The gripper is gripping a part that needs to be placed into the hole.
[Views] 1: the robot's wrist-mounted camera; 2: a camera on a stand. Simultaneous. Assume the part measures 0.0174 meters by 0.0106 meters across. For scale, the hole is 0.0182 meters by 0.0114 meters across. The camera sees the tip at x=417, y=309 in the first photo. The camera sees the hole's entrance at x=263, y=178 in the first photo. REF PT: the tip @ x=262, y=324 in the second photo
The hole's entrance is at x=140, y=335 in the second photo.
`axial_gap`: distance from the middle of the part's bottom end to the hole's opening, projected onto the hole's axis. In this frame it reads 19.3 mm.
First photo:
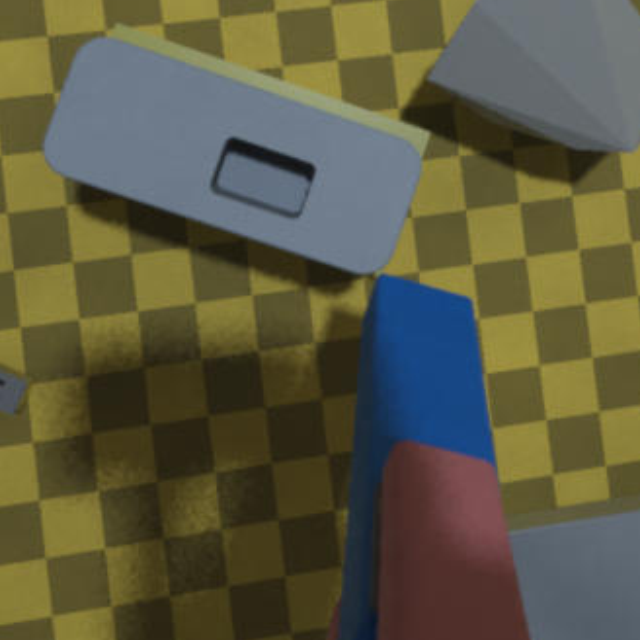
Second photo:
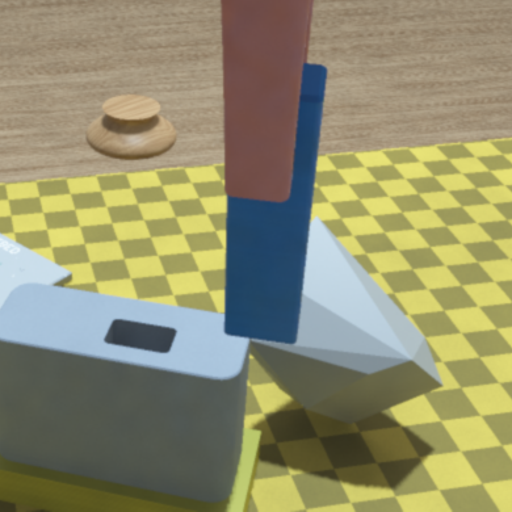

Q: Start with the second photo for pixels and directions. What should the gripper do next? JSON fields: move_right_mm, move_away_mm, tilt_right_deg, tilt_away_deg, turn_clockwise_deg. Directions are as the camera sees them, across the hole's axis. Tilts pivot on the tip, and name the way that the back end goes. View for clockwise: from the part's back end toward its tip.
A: {"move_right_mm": -30.7, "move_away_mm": 17.3, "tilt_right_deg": 2, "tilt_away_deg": 18, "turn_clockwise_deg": 3}
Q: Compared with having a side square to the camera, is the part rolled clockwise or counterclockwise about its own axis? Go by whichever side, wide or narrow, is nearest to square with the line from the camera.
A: clockwise
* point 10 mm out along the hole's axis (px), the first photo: x=260, y=181
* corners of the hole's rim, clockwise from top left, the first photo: x=227, y=134, x=318, y=165, x=298, y=221, x=207, y=191
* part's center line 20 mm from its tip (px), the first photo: x=419, y=370
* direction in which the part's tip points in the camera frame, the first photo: [-0.02, -0.26, 0.97]
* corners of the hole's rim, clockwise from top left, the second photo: x=113, y=317, x=178, y=328, x=168, y=354, x=102, y=342
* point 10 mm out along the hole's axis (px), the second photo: x=141, y=305
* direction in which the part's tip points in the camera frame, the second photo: [0.06, 0.67, 0.74]
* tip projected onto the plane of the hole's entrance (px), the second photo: x=256, y=385
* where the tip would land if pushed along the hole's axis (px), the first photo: x=407, y=291
